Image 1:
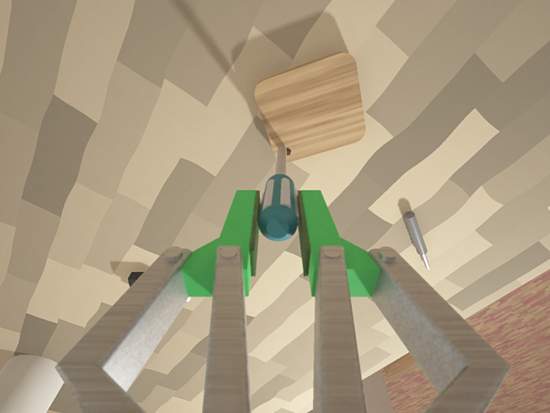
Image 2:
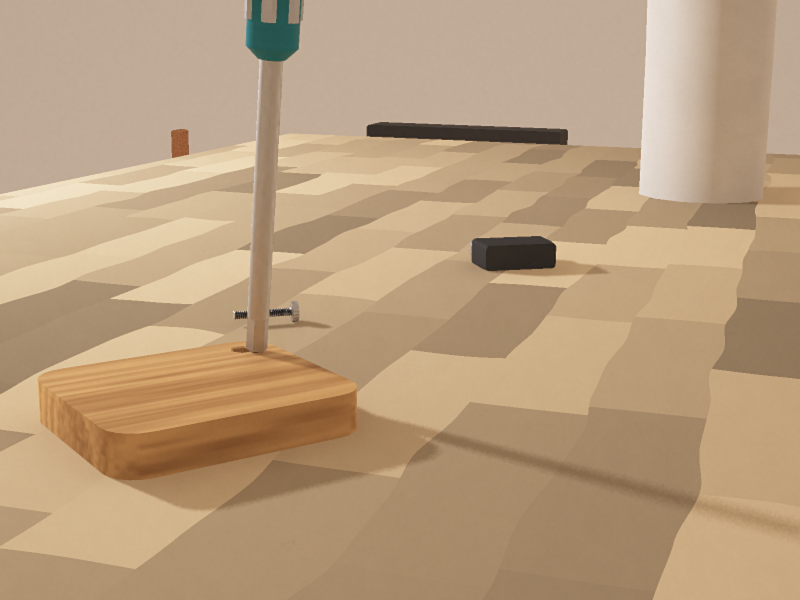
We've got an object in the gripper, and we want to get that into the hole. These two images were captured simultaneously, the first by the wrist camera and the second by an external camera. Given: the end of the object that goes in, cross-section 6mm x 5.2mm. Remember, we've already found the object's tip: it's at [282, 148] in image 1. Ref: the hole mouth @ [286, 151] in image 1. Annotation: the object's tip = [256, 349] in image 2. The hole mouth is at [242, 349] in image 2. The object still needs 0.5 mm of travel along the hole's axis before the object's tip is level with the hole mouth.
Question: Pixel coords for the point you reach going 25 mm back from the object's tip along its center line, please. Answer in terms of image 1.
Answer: [281, 156]
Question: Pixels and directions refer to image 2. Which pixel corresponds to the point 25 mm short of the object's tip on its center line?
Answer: [260, 265]
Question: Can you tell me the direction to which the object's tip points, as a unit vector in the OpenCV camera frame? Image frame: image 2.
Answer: [-0.09, 0.93, 0.35]
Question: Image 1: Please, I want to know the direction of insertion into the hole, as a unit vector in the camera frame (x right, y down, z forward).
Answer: [0.00, -0.54, 0.84]
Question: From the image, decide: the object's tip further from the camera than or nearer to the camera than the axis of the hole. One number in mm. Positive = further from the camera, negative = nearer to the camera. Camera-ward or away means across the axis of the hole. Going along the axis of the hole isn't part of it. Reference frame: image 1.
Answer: -3.4
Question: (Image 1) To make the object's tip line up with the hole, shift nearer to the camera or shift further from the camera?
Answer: further
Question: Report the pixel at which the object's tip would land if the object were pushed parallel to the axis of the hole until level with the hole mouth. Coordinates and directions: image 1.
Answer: [282, 147]
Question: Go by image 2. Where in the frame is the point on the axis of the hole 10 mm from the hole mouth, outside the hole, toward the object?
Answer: [242, 314]
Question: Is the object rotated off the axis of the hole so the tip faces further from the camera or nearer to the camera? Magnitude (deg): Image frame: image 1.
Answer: 8° further
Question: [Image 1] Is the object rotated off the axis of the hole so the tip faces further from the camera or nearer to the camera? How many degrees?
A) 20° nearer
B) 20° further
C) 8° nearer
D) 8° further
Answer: D
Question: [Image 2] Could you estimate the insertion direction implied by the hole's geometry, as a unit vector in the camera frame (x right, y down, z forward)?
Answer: [-0.01, 0.97, 0.23]
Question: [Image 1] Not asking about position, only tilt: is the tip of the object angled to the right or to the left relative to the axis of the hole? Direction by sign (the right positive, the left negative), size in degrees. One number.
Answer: 1
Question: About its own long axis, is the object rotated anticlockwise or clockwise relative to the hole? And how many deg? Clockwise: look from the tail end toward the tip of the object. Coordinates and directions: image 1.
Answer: Unclear from this view: probably between 40° clockwise and 9° clockwise. A closer look or another angle would help.
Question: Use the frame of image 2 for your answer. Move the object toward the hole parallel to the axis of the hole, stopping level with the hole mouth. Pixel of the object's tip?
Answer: [256, 351]
